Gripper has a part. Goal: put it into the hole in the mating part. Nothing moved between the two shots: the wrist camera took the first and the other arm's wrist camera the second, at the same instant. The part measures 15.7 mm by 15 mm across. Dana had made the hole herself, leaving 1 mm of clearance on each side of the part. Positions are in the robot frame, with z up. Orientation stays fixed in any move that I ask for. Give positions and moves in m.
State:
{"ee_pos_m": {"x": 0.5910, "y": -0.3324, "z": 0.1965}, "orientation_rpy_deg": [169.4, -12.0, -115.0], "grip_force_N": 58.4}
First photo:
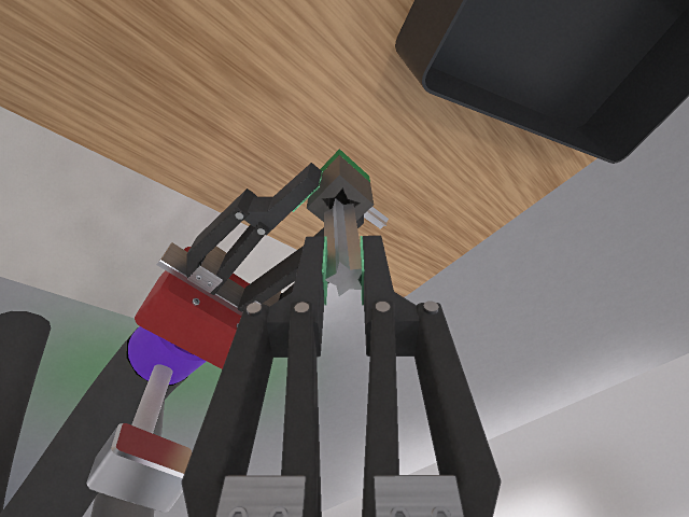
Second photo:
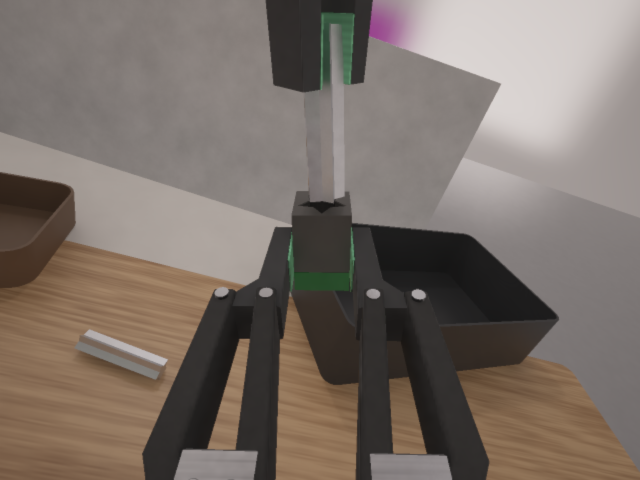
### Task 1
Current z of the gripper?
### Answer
0.1965
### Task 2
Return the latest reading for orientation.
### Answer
[169.4, -12.0, -115.0]
